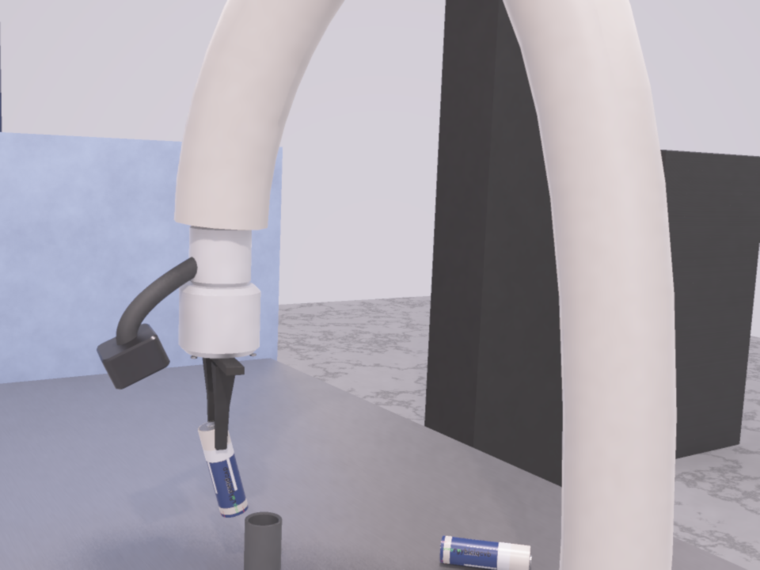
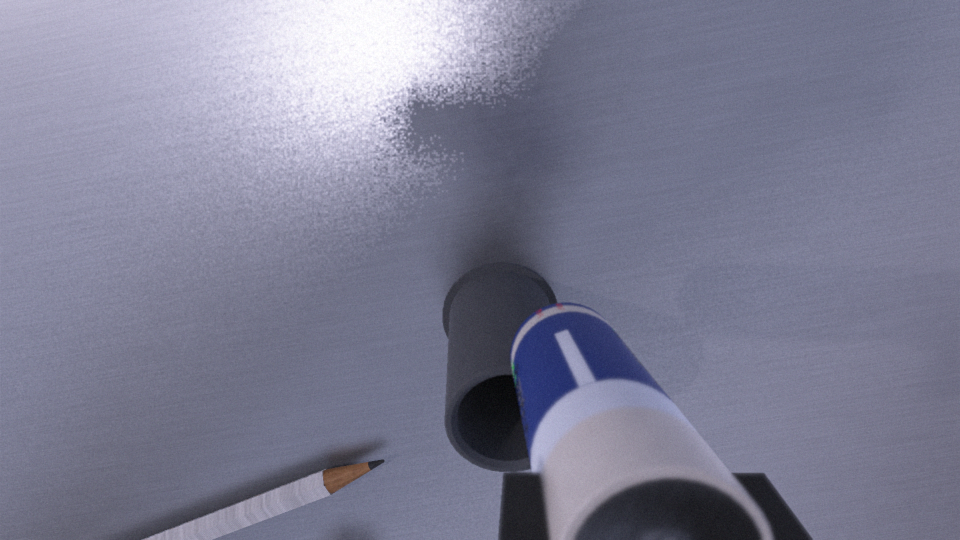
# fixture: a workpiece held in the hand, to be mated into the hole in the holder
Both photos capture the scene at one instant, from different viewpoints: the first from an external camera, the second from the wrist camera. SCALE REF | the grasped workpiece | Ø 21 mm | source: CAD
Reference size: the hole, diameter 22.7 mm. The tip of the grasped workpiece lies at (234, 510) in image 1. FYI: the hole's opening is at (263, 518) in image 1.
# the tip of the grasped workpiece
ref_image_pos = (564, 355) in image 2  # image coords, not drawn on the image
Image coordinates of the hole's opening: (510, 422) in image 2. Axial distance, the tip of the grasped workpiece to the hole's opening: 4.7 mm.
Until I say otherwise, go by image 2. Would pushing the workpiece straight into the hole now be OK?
No. Tilt the workpiece's back end 2° left and 15° away from the camera, pivoting on its leading end. Move the workpiece 13 mm left and 18 mm away from the camera. Then slide it straight in.
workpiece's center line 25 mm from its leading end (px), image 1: (226, 480)
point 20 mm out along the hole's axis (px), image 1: (264, 493)
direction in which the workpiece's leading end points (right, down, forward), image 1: [0.20, 0.95, 0.24]
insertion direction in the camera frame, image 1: [-0.04, 0.99, 0.14]
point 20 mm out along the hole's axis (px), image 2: (516, 489)
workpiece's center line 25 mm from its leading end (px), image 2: (586, 401)
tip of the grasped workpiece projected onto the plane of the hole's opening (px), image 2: (561, 342)
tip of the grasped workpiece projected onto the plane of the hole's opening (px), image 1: (234, 516)

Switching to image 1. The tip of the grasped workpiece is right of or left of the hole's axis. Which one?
left

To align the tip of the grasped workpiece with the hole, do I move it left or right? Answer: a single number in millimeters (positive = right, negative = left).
21
